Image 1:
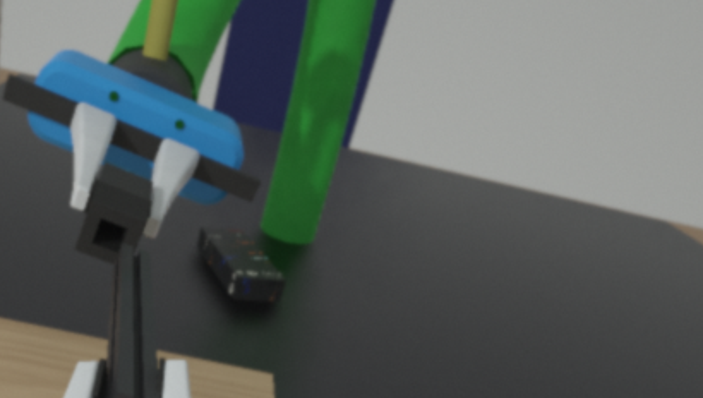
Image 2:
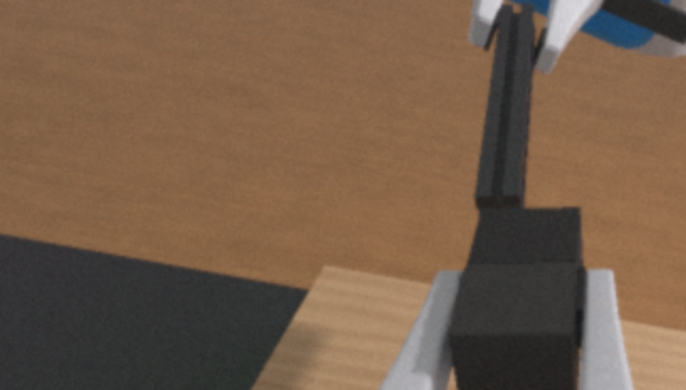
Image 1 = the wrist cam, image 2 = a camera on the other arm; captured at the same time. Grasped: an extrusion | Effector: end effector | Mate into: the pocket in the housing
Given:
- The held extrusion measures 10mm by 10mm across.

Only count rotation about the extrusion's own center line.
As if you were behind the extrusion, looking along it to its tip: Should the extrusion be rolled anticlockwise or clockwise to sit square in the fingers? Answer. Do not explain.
anticlockwise
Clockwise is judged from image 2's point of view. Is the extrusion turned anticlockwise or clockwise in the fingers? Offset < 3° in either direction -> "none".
anticlockwise
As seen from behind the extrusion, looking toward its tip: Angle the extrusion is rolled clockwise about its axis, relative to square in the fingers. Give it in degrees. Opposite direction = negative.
25
